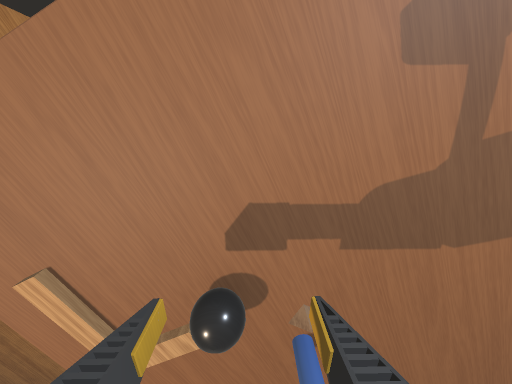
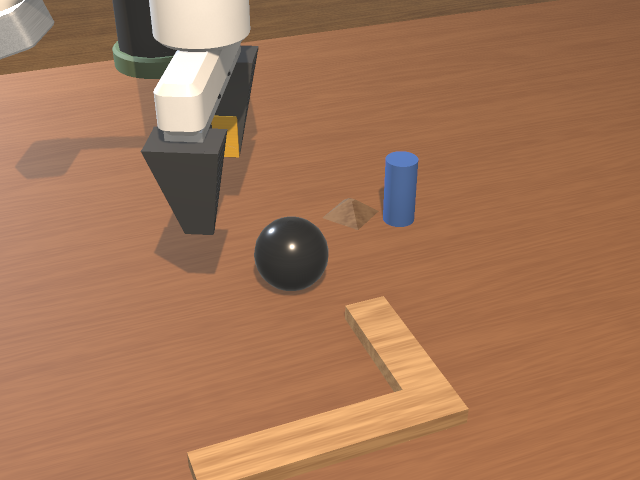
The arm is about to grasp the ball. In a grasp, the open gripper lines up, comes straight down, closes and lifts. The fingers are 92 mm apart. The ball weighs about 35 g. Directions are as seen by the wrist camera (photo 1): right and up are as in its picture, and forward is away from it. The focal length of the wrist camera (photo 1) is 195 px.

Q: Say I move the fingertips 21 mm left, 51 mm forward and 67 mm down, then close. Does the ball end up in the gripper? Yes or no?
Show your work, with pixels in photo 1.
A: Open fingertips: (168, 349) and (271, 348)
Their height above the table: 32 mm
Way in: clear.
The fingers overlap it by 6 mm from their tips.
They meet a corner or a slope.
That's too steep for friction to hold.
Answer: No
